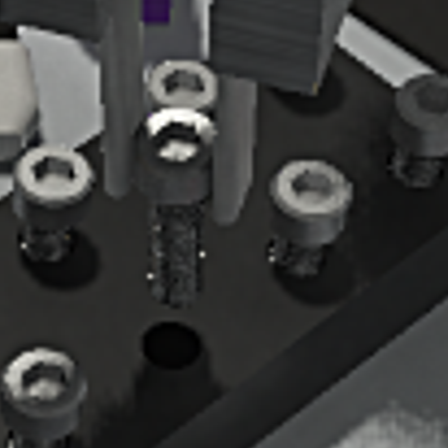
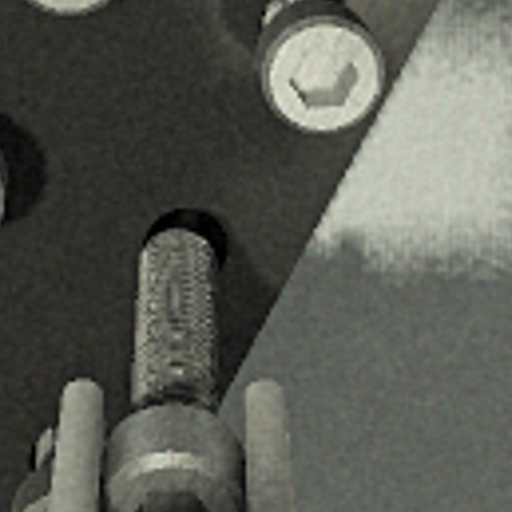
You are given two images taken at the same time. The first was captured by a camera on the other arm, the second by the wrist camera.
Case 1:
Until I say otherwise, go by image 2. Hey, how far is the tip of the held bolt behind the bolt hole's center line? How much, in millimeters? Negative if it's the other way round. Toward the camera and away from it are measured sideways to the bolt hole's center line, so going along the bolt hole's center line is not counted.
-3.5

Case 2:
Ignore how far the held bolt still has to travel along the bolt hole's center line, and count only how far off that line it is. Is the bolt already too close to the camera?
Yes

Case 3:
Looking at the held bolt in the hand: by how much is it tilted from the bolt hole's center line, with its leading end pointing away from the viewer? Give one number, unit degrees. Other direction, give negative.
-7.3

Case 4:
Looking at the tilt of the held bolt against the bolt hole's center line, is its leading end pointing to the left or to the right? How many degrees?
4.7° right

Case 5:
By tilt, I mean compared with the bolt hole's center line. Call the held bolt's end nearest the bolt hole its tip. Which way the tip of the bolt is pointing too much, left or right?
It points too much to the right.

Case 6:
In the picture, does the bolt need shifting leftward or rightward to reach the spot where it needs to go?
It needs shifting rightward.
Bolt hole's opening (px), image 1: (171, 345)
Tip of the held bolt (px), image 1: (176, 287)
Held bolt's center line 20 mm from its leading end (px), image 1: (176, 212)
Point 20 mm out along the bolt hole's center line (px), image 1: (185, 262)
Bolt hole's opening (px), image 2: (185, 248)
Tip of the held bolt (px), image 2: (178, 260)
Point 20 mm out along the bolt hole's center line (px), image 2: (197, 338)
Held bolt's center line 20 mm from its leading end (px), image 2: (175, 384)
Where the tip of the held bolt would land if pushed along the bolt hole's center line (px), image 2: (173, 220)
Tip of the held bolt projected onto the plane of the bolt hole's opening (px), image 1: (169, 327)
